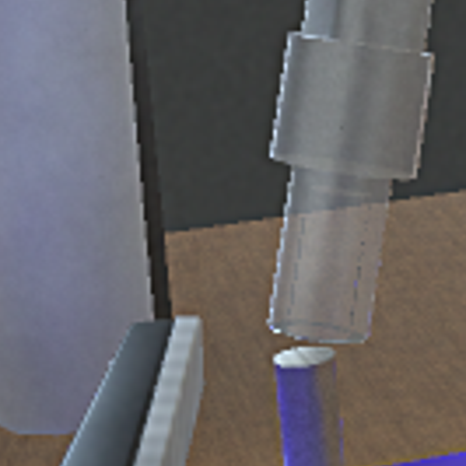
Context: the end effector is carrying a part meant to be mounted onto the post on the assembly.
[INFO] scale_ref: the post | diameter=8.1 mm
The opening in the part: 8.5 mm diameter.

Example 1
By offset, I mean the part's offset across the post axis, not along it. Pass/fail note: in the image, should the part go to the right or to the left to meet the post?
To the left
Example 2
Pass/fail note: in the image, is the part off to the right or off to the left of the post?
Off to the right
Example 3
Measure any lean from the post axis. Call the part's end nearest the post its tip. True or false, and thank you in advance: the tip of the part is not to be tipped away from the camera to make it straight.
False
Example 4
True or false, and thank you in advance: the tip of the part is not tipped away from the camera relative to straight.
True
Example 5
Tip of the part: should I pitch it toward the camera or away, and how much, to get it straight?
Away, 5.6°
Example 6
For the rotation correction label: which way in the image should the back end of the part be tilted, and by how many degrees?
Left, 14.0°
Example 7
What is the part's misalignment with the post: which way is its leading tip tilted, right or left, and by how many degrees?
Left, 14.0 degrees
